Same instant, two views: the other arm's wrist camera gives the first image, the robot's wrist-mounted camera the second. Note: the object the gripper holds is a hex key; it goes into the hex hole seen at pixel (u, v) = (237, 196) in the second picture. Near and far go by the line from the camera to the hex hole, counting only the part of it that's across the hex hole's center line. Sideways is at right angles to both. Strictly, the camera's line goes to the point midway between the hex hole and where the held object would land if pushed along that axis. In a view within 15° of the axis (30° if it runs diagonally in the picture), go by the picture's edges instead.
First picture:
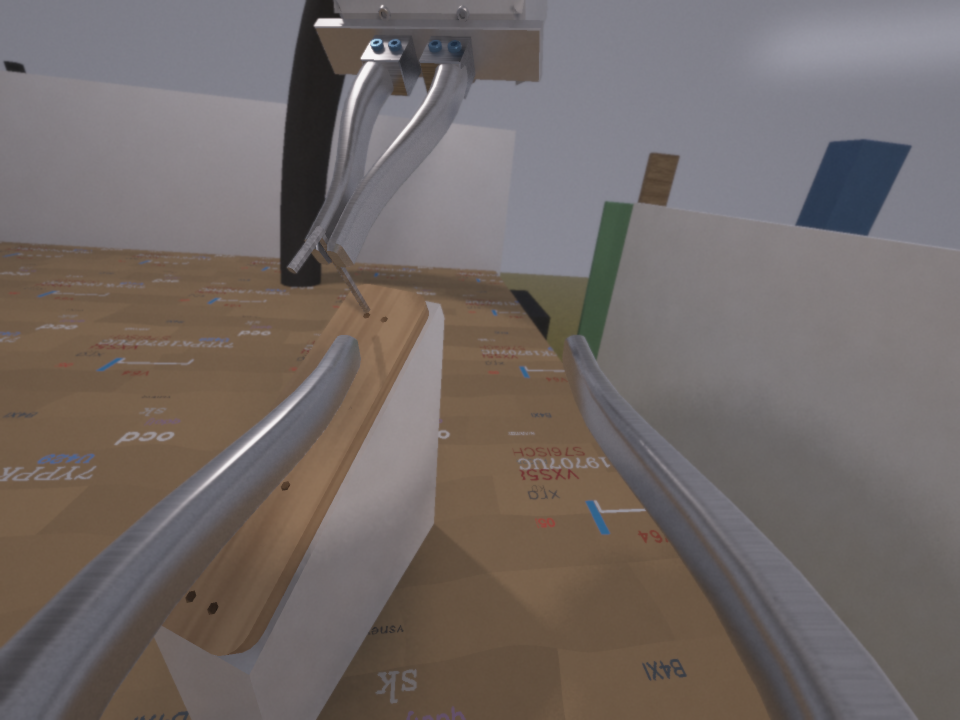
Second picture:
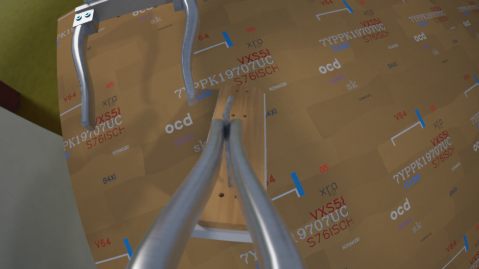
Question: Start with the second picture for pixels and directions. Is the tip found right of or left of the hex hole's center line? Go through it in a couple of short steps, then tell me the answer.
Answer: Tip at (230, 186), hex hole at (237, 196)
Gap along the axis ≈ 6.3 mm
Pushed straight in, it lands at (230, 193)
Its miss has a component of 6.7 px left
Scale that way ≈ 1.84 px/mm
Offset = 6.7 / 1.84 = 3.6 mm
Final answer: Left
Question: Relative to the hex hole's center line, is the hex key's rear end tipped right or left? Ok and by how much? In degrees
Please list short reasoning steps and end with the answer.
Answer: Tip at (230, 186)
30 mm back along its center line: (227, 140)
If it were straight, that would be at (232, 145)
The difference has a component of 4.7 px left
At about 2.24 px/mm, that's 4.7 / 2.24 = 2.1 mm
Its rear end leans asin(2.1 / 30) = 4° that way, so its tip points right
Final answer: Left, 4 degrees
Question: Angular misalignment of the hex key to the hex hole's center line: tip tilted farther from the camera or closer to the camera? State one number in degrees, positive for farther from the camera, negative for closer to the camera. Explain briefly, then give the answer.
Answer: Tip at (230, 186)
30 mm back along its center line: (227, 140)
If it were straight, that would be at (232, 145)
The difference has a component of 5.0 px farther from the camera
At about 1.52 px/mm, that's 5.0 / 1.52 = 3.3 mm
Its rear end leans asin(3.3 / 30) = 6° that way, so its tip points closer to the camera
Final answer: -6
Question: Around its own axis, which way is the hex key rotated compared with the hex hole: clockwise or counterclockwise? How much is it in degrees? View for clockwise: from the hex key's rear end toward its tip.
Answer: Unclear from this view: probably between 35 degrees clockwise and 3 degrees counterclockwise. A closer look or another angle would help.
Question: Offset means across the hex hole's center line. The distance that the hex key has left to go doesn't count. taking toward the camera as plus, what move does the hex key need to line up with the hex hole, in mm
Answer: +1.7 mm
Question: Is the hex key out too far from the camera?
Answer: Yes
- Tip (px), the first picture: (367, 310)
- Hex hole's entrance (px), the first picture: (366, 315)
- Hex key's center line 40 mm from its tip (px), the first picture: (324, 241)
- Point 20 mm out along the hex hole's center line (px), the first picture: (347, 282)
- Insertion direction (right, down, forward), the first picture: [0.12, 0.54, 0.83]
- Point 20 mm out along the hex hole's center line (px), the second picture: (238, 172)
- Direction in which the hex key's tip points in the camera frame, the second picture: [0.03, 0.82, 0.57]
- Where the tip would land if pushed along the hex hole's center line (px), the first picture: (372, 320)
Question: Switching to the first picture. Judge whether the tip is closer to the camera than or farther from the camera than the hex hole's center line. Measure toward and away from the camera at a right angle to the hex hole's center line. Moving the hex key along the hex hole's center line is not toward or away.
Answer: Closer
